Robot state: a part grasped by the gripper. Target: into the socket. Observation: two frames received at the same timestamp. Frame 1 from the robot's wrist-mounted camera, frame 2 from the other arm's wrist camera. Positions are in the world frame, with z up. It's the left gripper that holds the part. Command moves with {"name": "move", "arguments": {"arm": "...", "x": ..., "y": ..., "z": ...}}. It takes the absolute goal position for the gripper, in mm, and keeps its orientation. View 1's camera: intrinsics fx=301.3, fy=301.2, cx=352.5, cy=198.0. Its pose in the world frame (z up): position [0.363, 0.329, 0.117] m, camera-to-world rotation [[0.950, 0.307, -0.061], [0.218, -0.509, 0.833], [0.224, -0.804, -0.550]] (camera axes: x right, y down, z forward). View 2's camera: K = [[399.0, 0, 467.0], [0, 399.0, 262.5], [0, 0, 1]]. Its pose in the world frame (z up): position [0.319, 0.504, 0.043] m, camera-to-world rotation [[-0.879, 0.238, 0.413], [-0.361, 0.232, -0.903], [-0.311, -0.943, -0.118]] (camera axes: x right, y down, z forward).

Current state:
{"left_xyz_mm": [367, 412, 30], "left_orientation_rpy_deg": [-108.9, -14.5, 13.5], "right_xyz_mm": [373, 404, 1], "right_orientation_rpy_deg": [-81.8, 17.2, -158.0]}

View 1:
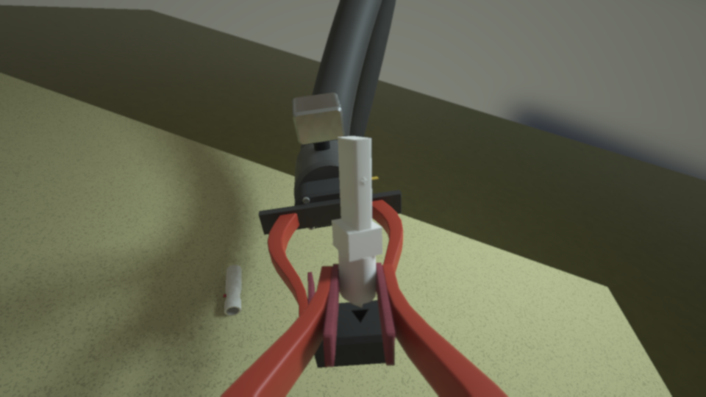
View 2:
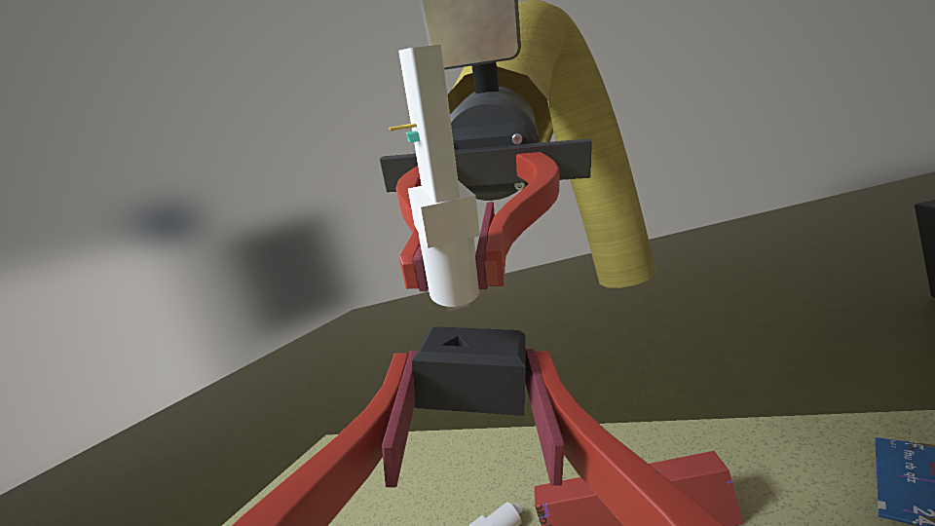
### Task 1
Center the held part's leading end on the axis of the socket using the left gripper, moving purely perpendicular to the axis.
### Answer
{"name": "move", "arguments": {"arm": "left", "x": 366, "y": 415, "z": 30}}
